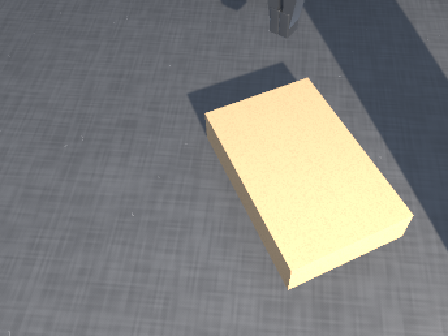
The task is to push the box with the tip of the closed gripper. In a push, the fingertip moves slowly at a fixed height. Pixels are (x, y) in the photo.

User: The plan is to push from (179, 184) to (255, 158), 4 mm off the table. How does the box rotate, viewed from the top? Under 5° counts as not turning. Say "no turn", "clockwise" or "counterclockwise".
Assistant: clockwise
